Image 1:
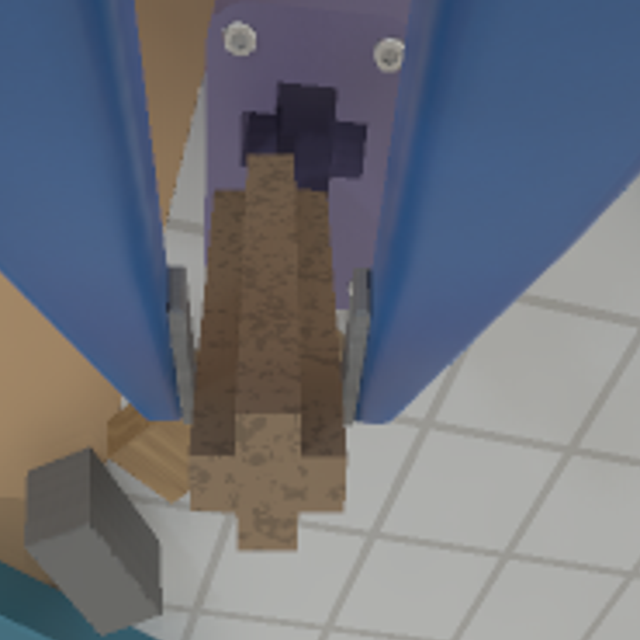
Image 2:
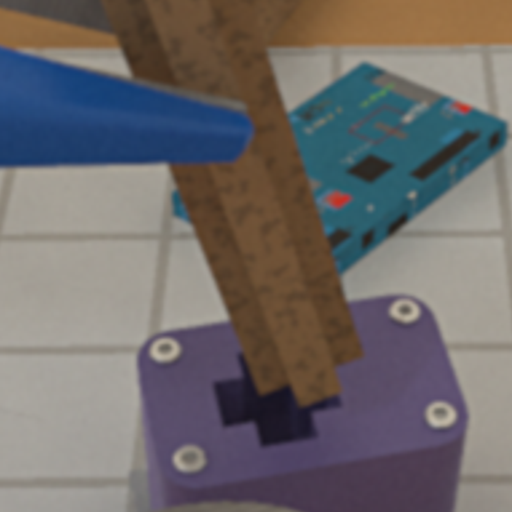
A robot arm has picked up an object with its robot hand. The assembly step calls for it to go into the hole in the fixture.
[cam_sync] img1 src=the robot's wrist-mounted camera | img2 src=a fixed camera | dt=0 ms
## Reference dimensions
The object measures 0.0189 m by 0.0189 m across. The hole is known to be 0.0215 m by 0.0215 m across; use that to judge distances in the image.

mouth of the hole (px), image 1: [302, 145]
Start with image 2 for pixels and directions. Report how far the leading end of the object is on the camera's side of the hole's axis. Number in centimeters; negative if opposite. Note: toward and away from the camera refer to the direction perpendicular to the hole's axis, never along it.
0.30
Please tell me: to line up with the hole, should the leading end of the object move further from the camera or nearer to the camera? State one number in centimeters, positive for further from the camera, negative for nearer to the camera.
0.30
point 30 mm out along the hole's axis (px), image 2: [277, 284]
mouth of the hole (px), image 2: [277, 394]
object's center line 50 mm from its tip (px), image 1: [269, 345]
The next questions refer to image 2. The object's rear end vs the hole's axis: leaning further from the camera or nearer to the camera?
further
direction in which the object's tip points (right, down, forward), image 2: [0.21, 0.63, 0.75]
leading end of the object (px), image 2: [306, 360]
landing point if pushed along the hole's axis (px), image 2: [305, 408]
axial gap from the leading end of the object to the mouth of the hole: 1.38 cm
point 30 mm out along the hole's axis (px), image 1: [286, 251]
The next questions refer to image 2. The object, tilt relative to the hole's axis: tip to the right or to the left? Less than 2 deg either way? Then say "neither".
right
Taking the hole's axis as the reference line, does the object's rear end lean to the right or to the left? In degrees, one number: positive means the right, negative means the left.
-14
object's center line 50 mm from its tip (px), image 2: [230, 150]
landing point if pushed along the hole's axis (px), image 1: [278, 166]
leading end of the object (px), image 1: [270, 212]
